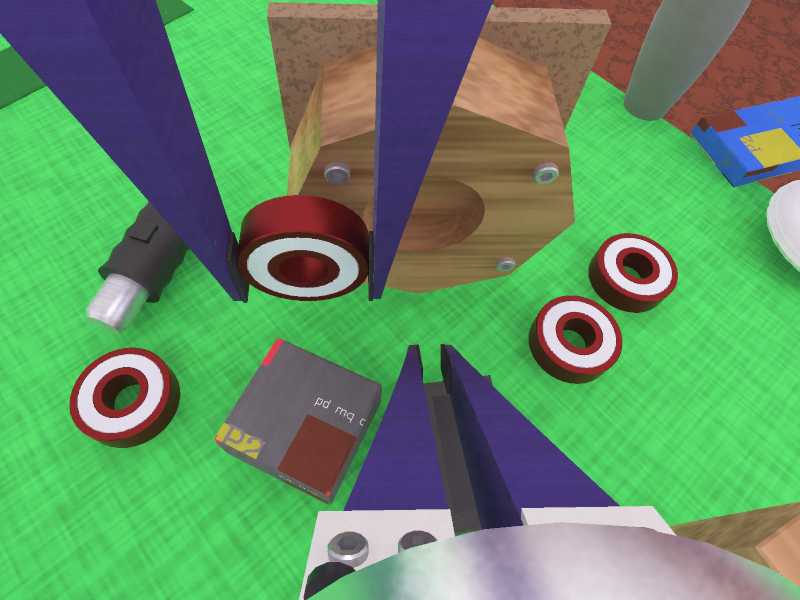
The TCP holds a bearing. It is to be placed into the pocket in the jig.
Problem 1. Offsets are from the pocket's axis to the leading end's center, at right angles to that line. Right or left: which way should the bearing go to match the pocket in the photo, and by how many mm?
Right, 31.4 mm

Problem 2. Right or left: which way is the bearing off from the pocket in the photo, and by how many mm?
Left, 31.4 mm

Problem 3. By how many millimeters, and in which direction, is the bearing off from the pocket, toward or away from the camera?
2.5 mm toward the camera

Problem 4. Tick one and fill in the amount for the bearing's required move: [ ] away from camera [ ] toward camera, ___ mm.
Away from camera, 2.5 mm

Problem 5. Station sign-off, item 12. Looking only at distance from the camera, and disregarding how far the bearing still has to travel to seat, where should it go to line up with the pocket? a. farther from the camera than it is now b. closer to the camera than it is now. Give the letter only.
a
